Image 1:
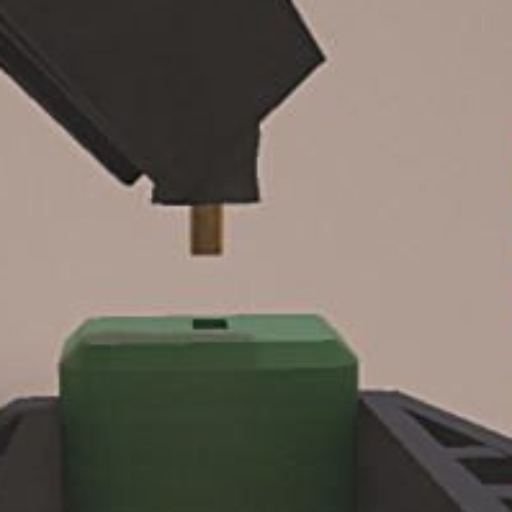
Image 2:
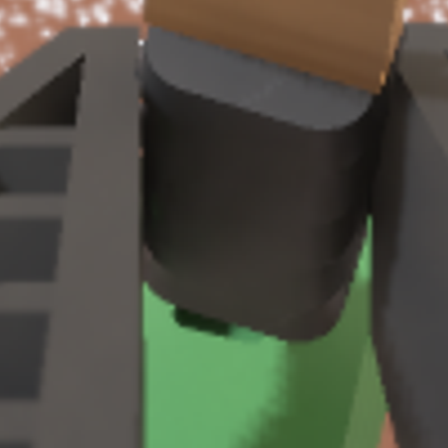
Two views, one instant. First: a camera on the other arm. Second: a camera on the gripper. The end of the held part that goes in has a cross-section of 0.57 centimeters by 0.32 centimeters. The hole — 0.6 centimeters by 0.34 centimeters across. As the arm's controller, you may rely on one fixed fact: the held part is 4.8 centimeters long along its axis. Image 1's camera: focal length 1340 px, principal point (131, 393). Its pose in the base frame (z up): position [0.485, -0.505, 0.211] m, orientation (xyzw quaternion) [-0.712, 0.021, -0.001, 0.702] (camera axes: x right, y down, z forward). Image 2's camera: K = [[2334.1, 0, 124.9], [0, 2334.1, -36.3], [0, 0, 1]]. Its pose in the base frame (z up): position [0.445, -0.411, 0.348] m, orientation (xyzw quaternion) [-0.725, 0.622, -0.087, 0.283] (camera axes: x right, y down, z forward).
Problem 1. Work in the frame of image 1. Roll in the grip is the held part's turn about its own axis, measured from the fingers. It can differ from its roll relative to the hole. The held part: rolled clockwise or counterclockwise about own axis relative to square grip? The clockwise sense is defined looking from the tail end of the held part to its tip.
Clockwise
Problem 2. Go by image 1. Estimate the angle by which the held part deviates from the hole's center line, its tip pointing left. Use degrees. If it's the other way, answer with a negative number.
0
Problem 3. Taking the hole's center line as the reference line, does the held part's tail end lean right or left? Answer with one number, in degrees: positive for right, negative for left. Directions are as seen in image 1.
0
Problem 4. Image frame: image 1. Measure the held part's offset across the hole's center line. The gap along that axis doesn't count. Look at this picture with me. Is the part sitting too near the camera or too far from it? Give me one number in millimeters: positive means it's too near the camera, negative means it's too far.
+2 mm
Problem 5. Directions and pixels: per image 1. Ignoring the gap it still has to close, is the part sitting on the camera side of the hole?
Yes
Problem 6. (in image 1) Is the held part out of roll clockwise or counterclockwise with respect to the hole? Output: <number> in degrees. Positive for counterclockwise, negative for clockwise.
-5
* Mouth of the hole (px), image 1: (209, 324)
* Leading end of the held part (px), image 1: (207, 252)
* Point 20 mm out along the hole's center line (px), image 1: (208, 114)
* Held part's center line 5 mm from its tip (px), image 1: (206, 199)
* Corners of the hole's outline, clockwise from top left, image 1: (190, 318), (225, 318), (229, 329), (193, 330)
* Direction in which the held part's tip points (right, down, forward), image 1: [0.02, 0.97, 0.23]
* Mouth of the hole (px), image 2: (222, 310)
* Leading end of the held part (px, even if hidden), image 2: (251, 277)
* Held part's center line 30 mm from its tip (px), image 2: (271, 43)
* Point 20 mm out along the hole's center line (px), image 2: (230, 178)
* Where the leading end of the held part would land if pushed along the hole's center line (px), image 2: (247, 320)
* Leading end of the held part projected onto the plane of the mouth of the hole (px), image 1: (207, 327)
